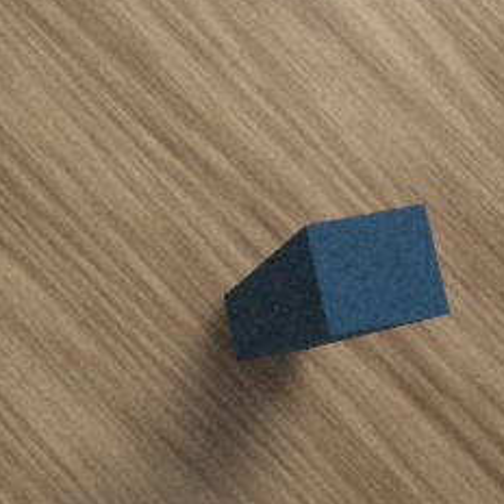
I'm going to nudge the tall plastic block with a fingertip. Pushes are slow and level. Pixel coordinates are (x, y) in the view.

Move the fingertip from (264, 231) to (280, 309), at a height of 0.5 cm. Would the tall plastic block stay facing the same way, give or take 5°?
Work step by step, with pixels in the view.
In the view, it goes mostly down.
The center of mass is at (307, 302). Projected to the push's height, it's at (269, 320).
The push's line passes right of the center of mass.
Pushing down, right of the center of mass, turns it clockwise.
Answer: No.
